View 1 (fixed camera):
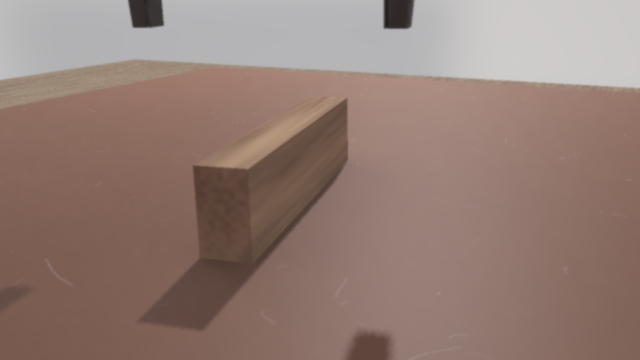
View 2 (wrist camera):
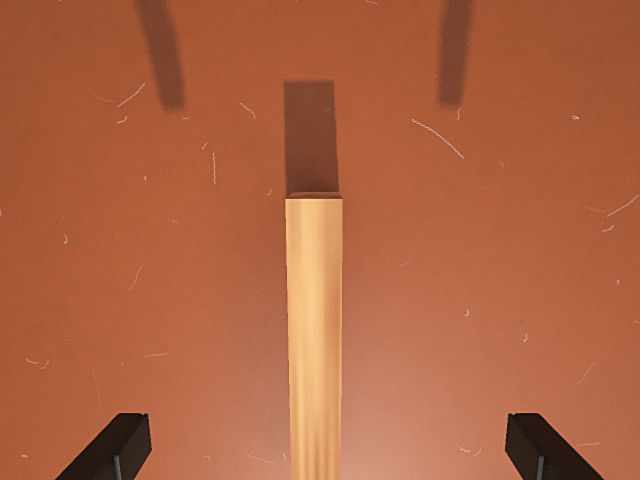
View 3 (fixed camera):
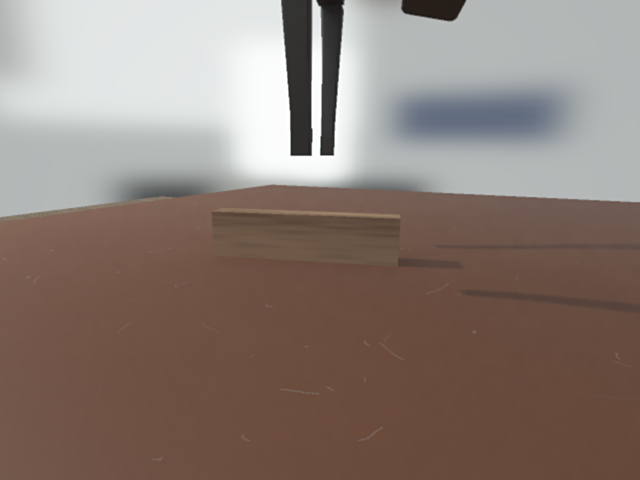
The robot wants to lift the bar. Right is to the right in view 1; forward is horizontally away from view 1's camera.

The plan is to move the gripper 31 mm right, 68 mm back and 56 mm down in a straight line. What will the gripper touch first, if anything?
The bar
